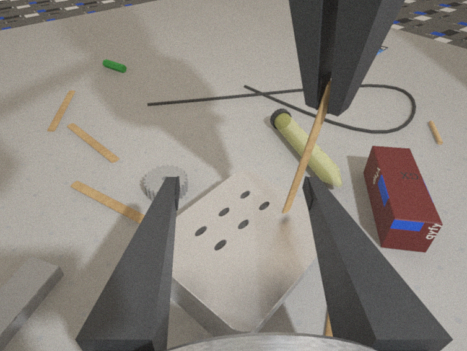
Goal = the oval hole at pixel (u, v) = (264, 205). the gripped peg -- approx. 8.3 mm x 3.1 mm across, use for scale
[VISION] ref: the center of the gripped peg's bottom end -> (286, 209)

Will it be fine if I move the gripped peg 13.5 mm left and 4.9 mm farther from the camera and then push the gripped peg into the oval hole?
No. Swing the gripped peg's top 7° left and 4° farther from the camera, pivoting on its lower end. Then make that move, and guide it straight in.

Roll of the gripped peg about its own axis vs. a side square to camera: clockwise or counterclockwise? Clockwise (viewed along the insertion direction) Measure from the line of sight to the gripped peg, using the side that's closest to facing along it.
Clockwise

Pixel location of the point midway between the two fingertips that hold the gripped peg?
(326, 108)

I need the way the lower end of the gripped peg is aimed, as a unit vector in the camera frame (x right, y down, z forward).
[-0.08, 0.69, 0.72]

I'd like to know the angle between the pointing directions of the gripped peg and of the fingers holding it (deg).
10

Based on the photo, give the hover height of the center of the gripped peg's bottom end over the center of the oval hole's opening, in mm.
4.2

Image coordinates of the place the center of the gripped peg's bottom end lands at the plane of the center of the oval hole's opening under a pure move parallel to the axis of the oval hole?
(285, 214)
